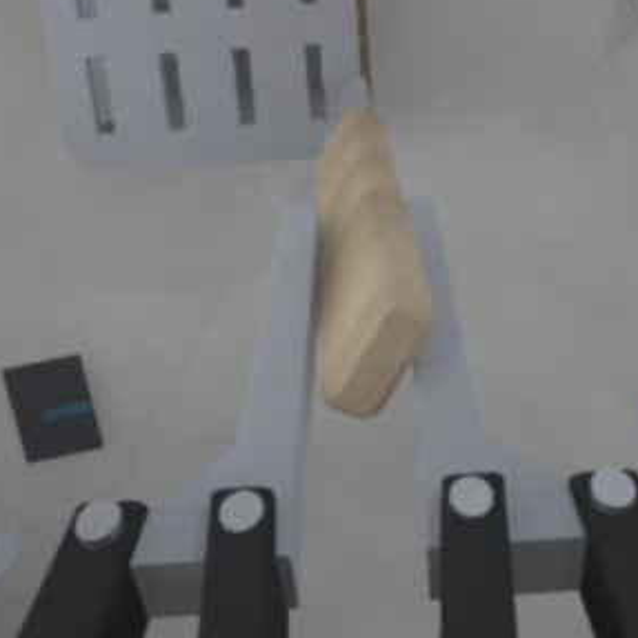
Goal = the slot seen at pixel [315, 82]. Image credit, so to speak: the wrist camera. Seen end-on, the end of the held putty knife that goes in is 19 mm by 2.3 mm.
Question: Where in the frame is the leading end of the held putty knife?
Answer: [342, 99]
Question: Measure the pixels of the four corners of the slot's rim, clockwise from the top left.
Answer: [304, 45], [320, 44], [326, 119], [310, 120]
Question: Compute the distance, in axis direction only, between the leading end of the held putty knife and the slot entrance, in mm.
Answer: 1.0
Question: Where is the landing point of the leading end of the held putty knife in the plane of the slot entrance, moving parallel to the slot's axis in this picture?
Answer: [342, 98]
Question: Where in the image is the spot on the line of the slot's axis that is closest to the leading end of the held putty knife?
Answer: [315, 83]
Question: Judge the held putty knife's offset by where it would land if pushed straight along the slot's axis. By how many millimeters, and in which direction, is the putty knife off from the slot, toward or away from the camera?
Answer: 3.8 mm away from the camera
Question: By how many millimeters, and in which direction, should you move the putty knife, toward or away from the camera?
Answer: 3.8 mm toward the camera
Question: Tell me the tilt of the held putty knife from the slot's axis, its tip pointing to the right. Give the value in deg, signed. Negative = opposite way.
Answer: -2
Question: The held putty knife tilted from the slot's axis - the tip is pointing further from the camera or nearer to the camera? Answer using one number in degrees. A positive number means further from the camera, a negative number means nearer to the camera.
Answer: 1
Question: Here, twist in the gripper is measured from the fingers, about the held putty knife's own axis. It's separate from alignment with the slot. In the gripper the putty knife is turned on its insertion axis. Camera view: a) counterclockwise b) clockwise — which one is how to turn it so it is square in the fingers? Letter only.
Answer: a
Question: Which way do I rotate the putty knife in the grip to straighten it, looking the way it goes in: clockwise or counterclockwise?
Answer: counterclockwise
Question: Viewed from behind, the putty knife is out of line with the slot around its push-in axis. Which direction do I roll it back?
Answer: Counterclockwise
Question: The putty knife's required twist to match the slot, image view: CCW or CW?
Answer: CCW
